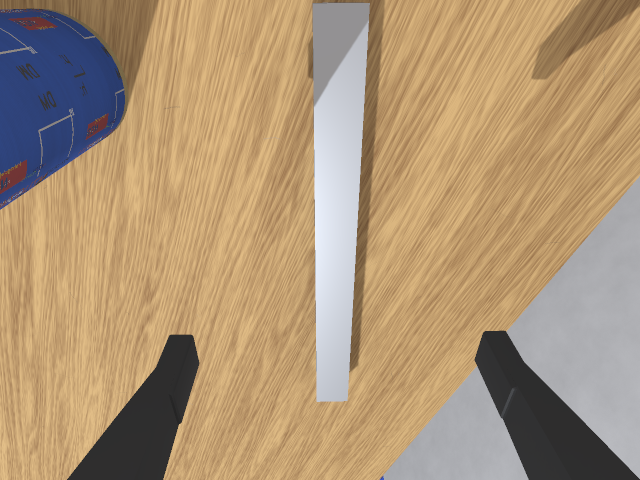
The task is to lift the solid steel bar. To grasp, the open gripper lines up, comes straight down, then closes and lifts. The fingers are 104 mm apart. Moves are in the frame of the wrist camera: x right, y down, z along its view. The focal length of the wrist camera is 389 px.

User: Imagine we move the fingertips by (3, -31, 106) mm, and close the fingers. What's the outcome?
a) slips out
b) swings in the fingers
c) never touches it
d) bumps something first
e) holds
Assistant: e

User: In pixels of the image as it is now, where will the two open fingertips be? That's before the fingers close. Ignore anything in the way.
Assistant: (253, 254) and (415, 253)

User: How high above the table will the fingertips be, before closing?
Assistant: 15 mm

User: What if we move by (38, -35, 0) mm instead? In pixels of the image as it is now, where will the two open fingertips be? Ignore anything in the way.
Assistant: (301, 254) and (581, 252)

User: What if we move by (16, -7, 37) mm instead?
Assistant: (257, 312) and (480, 309)
